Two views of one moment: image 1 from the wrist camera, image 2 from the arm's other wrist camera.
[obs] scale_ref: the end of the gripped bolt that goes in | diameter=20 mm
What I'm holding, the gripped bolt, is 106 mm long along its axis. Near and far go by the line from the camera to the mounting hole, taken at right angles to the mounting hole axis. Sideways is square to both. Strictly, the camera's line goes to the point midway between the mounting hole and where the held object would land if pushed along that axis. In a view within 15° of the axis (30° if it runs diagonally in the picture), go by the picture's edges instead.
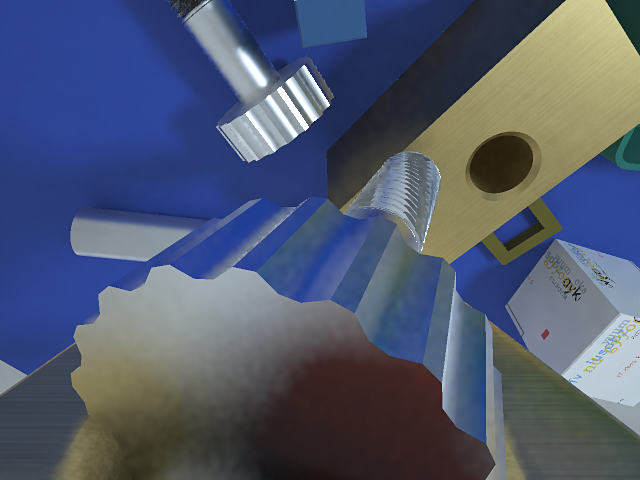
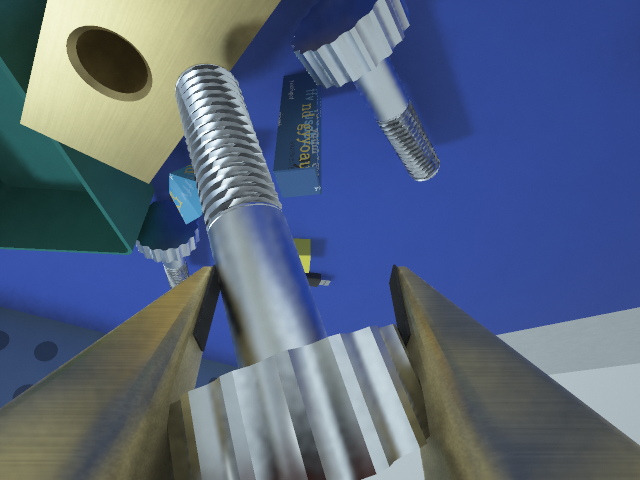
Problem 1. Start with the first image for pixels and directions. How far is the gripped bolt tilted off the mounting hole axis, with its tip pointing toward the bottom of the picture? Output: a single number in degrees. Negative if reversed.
+7
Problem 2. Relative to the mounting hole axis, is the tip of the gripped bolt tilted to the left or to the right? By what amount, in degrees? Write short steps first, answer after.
Tip at (409, 180)
50 mm back along its center line: (375, 245)
If it were straight, that would be at (450, 278)
The difference has a component of 76.1 px to the left
At about 4.58 px/mm, that's 76.1 / 4.58 = 16.6 mm
Its rear end leans asin(16.6 / 50) = 19° that way, so its tip points to the right
=> 19° right
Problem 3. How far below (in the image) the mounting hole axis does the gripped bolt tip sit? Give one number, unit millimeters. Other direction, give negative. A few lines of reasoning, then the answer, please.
Tip at (409, 180), mounting hole at (503, 167)
Gap along the axis ≈ 12.1 mm
Pushed straight in, it lands at (403, 165)
Its miss has a component of 2.4 px toward the top of the picture
Scale that way ≈ 2.77 px/mm
Offset = 2.4 / 2.77 = 0.9 mm
=> -0.9
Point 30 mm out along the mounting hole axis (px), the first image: (541, 210)
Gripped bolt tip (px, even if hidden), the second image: (207, 90)
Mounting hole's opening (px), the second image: (111, 67)
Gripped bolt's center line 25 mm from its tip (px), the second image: (224, 147)
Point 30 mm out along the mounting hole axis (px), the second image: (74, 123)
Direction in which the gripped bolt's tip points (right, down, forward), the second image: [-0.33, -0.84, 0.42]
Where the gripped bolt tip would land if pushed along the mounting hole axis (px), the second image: (214, 69)
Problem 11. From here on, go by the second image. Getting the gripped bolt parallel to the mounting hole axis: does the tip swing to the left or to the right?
Right
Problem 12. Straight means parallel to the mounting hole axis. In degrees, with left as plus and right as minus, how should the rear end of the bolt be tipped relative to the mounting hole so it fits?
+19°
